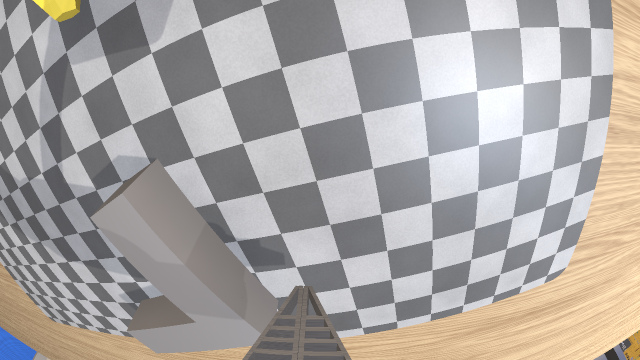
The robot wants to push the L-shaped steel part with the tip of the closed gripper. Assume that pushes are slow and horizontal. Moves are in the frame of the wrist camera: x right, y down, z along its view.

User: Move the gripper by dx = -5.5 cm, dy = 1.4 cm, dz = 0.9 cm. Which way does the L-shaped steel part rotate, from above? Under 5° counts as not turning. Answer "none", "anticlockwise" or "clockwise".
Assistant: none

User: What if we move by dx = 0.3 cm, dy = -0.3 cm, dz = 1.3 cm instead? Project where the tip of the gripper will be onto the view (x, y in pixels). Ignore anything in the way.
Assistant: [311, 276]

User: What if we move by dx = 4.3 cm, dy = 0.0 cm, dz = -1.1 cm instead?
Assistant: [407, 297]

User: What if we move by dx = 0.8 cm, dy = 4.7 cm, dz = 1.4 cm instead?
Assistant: [321, 359]

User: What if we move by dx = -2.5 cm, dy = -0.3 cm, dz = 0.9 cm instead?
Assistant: [251, 277]
